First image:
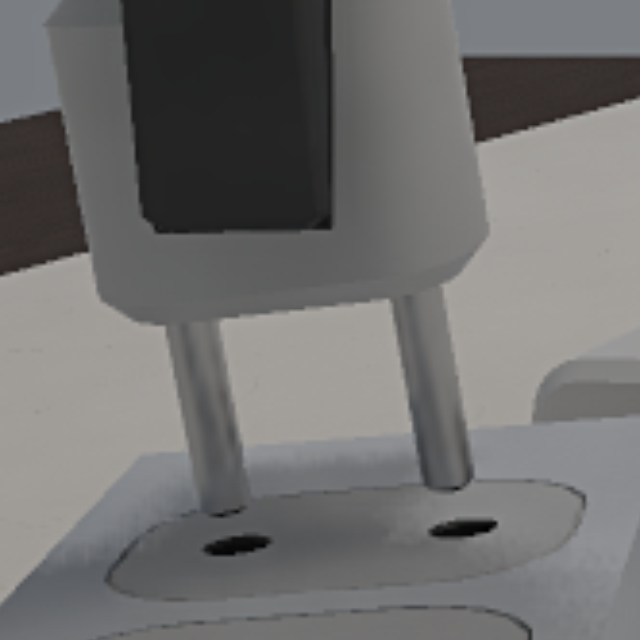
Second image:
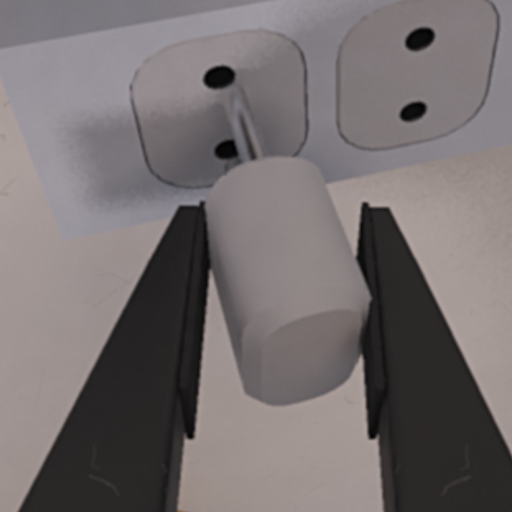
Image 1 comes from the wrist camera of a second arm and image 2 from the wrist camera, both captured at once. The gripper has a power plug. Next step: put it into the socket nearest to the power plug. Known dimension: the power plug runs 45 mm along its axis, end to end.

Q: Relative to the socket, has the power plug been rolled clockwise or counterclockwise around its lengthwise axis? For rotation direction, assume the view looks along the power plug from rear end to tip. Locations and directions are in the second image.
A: clockwise
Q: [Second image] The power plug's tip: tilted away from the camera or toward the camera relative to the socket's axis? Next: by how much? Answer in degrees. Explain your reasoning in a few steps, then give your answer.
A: If it were straight, the power plug would be seen about 48° from end-on
It's seen about 51° from end-on
Its rear end leans 51 - 48 = 3° away from the camera, so its tip points toward the camera
=> toward, 3°
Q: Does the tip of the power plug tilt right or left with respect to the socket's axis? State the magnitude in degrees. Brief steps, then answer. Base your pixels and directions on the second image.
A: Tip at (233, 129)
30 mm back along its center line: (280, 271)
If it were straight, that would be at (270, 268)
The difference has a component of 9.0 px right
At about 6.5 px/mm, that's 9.0 / 6.5 = 1.4 mm
Its rear end leans asin(1.4 / 30) = 3° that way, so its tip points left
=> left, 3°
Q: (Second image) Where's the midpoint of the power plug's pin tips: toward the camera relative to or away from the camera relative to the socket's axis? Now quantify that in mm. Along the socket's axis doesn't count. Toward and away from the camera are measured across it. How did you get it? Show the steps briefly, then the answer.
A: The second image: tip at (233, 129), socket at (224, 115)
The first image: tip at (338, 498), socket at (349, 536)
Let g be the gap along the axis, d the offset away from the second image's camera, and s the offset to the right in the second image
s ≈ 1.0 mm
In the second image it looks 3.0 mm out along the axis: 0.72 g + 0.69 d = 3.0
In the first image it looks -0.6 mm across the axis (right is positive): -0.99 d - 0.12 s = -0.6
Solving: g = 3.7 mm, d = 0.5 mm
=> away, 0.5 mm
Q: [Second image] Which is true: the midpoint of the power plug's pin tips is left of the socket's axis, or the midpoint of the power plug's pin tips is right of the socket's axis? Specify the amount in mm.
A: right, 1.0 mm
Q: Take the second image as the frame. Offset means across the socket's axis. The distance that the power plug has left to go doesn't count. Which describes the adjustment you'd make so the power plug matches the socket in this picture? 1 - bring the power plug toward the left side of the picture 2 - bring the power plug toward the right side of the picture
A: 1
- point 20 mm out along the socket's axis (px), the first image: (322, 302)
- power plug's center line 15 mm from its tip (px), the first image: (306, 324)
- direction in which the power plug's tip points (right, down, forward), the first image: [0.15, 0.97, 0.20]
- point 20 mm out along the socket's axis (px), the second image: (246, 200)
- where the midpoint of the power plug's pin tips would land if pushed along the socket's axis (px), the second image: (230, 115)
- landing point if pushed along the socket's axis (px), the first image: (343, 540)
